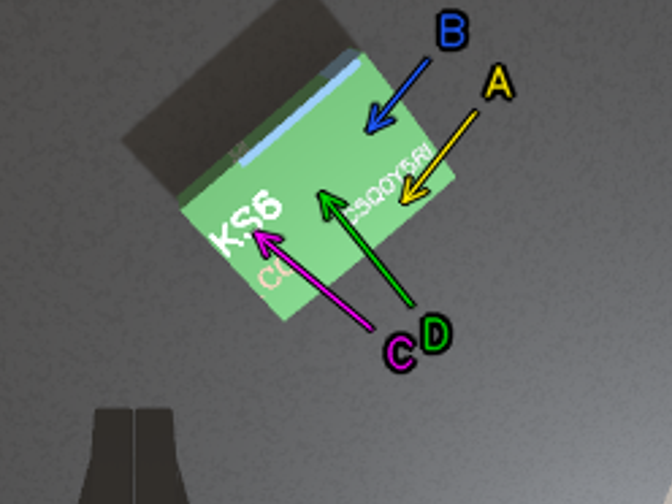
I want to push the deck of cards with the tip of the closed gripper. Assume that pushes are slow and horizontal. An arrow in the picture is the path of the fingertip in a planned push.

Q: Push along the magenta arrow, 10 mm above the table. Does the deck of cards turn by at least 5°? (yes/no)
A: yes
